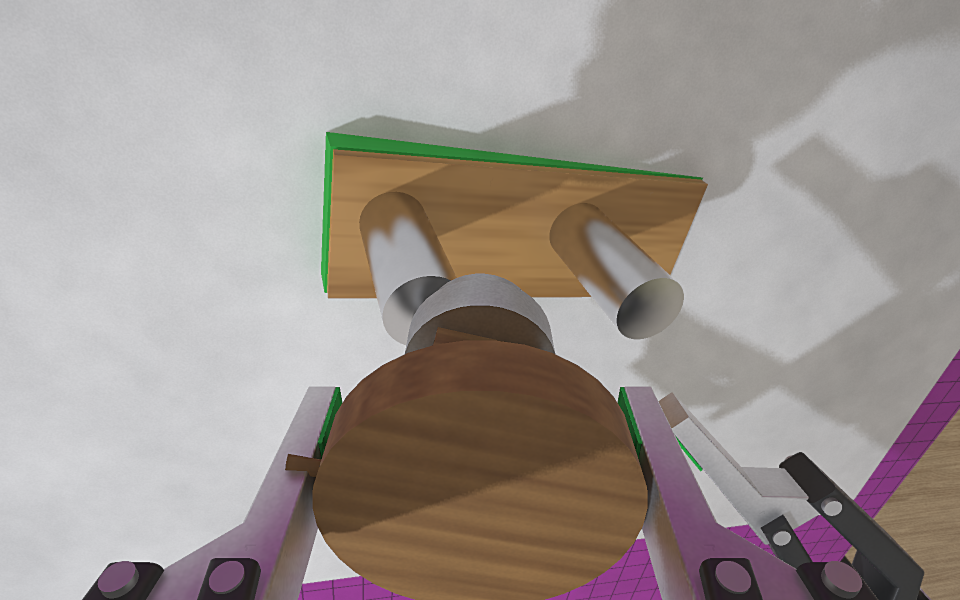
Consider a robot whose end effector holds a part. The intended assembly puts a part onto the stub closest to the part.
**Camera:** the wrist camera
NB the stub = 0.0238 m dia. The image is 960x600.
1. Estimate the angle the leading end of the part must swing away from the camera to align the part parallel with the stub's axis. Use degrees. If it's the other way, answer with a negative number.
-8
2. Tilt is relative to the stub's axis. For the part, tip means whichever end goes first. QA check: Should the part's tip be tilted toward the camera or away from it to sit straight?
The tip should be tilted 8° toward the camera.
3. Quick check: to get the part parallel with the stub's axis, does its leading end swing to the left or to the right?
Left
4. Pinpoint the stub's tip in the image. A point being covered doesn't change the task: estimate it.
x=425, y=312
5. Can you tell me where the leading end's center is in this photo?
x=479, y=319
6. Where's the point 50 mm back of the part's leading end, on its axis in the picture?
x=479, y=466
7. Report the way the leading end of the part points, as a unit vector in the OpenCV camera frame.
[0.00, -0.53, 0.85]
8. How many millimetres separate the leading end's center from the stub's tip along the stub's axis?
8.1 mm
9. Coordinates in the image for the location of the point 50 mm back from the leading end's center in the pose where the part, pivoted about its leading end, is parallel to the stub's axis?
x=551, y=466
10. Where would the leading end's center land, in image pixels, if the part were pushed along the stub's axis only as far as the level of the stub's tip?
x=471, y=303
